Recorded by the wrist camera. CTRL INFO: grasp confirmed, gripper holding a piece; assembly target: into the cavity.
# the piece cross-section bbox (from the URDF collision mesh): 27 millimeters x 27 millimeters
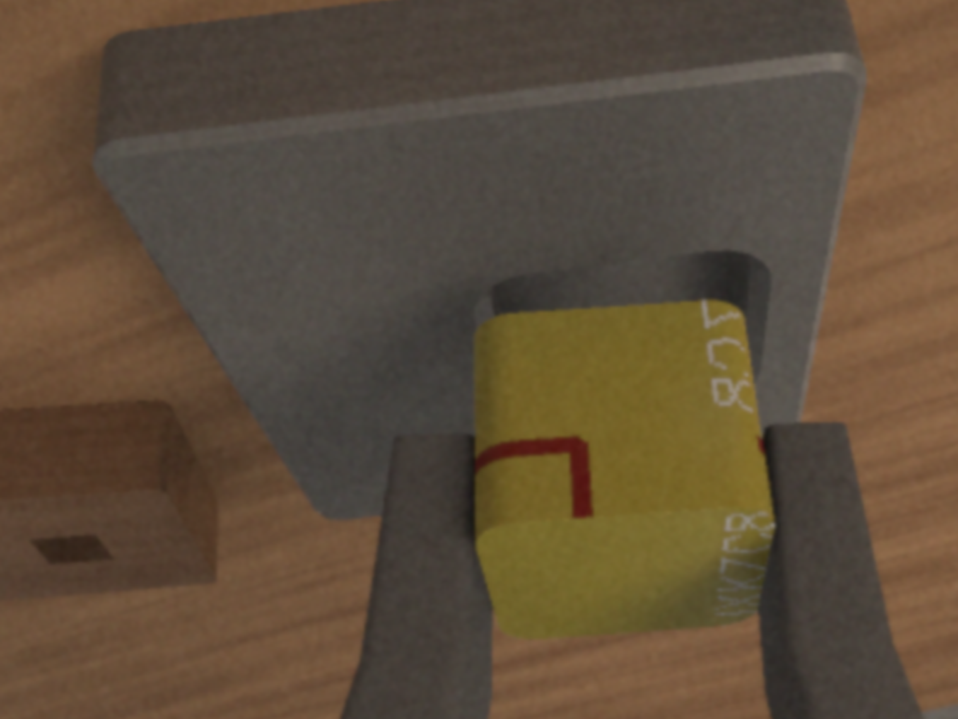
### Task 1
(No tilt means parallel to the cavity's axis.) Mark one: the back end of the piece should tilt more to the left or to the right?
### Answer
right
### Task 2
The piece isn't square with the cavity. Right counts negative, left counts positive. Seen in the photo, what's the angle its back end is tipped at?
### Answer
3°
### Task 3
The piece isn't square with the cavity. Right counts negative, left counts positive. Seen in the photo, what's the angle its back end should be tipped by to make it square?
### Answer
-3°
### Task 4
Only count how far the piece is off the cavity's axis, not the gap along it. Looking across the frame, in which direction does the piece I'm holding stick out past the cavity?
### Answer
To the left.
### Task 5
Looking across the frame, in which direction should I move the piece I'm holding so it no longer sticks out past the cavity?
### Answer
To the right.
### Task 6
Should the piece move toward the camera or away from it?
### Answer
away
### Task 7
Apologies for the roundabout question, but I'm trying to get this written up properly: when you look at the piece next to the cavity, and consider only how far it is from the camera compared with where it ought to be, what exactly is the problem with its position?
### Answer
It's too close to the camera
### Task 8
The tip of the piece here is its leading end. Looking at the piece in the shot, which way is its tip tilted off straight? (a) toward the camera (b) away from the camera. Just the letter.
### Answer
b
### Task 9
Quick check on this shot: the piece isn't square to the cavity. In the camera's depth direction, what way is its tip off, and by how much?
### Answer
Away from the camera, 3°
